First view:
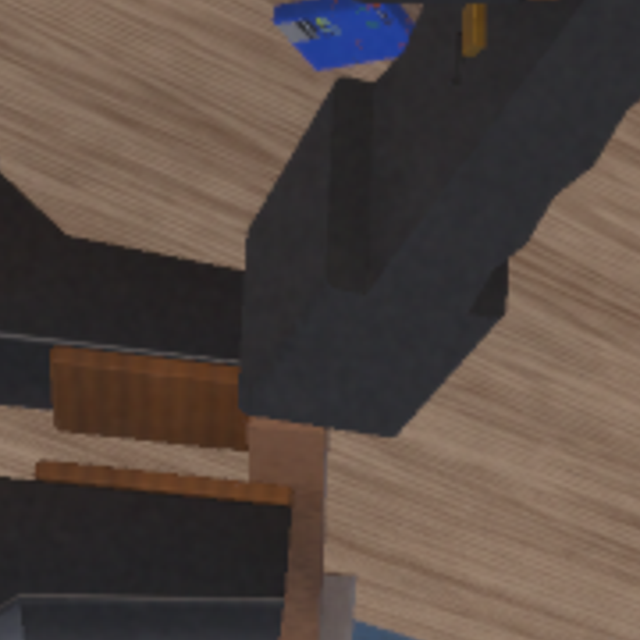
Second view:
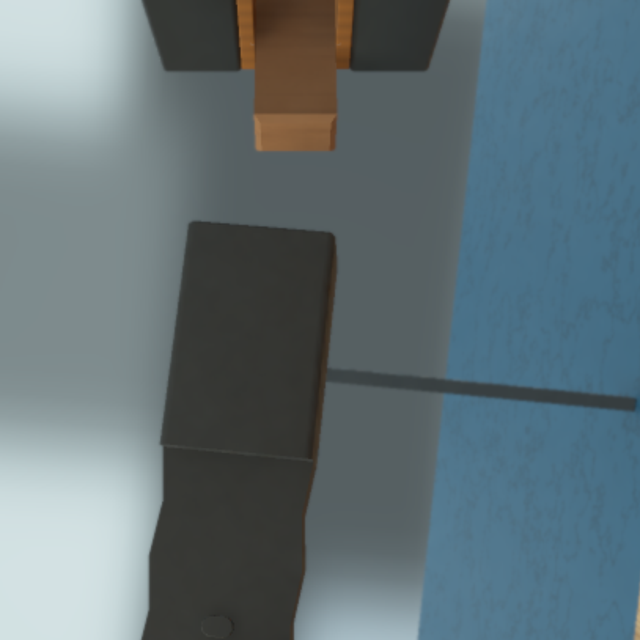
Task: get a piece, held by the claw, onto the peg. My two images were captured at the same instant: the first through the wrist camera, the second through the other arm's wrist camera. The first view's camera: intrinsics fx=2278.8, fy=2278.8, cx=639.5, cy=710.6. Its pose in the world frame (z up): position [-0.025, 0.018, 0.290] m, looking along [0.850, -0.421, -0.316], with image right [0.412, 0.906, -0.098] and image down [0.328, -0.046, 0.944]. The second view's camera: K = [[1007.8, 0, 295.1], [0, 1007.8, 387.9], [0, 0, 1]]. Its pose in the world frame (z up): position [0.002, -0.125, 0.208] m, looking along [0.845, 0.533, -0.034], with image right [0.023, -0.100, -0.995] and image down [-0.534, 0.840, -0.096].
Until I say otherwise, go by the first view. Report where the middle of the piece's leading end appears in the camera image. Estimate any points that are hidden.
[322, 332]

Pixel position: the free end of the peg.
[290, 376]

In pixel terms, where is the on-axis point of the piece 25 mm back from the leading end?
[424, 192]

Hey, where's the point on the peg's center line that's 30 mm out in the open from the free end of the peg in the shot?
[292, 165]

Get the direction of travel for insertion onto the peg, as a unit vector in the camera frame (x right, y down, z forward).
[-0.14, 0.37, 0.92]

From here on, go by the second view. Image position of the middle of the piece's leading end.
[266, 244]

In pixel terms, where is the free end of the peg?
[295, 137]

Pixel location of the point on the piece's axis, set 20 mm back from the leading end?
[246, 418]

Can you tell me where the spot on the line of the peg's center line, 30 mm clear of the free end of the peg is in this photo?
[295, 369]

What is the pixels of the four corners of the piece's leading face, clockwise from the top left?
[187, 219], [335, 231], [338, 267], [205, 255]

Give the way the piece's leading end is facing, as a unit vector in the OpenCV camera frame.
[0.11, -0.98, 0.16]

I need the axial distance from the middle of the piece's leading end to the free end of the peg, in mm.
12.9

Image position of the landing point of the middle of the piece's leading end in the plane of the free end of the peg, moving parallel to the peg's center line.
[267, 152]

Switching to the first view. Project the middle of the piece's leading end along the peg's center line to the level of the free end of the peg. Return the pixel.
[320, 413]

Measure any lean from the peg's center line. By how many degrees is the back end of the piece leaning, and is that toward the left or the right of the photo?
15.1°, toward the right.

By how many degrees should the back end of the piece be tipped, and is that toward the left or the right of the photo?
15.1°, toward the left.

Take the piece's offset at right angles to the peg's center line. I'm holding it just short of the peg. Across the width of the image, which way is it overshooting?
To the right.

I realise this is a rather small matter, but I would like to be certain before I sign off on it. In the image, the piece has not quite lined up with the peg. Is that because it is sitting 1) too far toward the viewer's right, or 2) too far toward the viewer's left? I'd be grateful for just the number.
1

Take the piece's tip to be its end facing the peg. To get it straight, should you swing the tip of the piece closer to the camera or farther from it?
closer

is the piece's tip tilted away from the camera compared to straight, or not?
yes

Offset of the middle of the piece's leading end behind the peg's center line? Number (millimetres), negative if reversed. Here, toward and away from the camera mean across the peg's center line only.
-3.4

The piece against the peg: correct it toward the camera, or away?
away

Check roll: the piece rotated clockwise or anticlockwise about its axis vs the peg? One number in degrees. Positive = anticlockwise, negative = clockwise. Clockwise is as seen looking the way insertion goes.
+2.7
